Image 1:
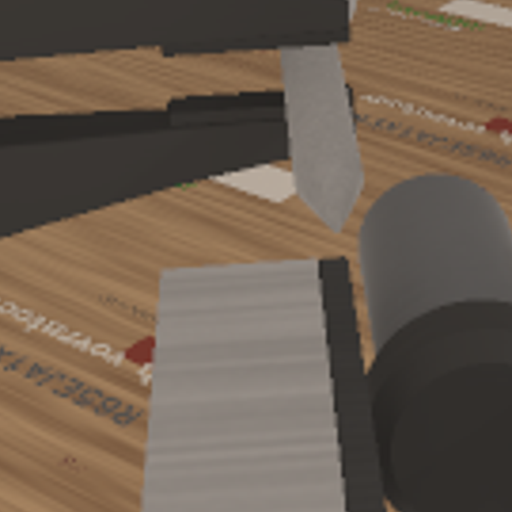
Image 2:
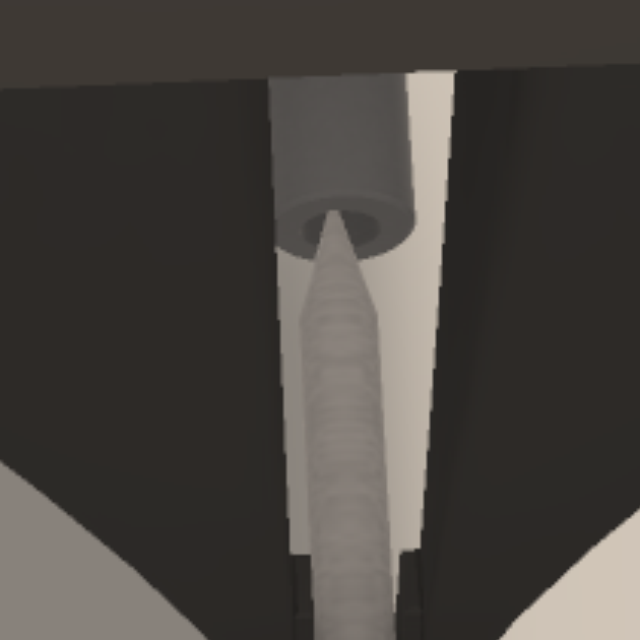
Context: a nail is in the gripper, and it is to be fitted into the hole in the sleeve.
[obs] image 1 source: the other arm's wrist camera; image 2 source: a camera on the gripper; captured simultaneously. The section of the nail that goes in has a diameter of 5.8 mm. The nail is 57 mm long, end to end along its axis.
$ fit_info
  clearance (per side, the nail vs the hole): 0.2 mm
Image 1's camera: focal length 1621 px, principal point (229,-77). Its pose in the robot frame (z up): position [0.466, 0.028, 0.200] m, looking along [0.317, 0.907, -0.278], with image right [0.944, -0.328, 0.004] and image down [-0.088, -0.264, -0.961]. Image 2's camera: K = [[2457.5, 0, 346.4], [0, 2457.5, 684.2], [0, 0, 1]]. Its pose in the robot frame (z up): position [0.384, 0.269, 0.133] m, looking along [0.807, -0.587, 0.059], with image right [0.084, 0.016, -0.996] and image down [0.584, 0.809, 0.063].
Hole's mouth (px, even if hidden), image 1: (433,242)
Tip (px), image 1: (336,227)
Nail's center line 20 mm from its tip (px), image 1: (320,125)
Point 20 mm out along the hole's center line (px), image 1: (405,137)
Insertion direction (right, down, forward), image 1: [0.00, 0.27, -0.96]
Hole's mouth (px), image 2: (340,230)
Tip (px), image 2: (333,212)
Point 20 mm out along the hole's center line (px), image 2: (353,469)
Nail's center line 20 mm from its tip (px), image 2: (345,461)
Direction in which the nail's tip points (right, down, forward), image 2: [-0.05, -0.95, 0.30]
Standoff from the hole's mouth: 2.3 mm
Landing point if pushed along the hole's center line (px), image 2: (331,185)
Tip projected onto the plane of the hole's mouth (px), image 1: (338,240)
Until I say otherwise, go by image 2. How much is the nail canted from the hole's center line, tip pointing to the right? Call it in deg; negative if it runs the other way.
+0.2
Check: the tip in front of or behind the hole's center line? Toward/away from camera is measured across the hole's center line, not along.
In front
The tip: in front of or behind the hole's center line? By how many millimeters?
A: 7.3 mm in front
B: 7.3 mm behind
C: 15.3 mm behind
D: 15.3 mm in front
A
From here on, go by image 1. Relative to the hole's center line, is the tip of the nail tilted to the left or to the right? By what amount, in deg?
0.3° right
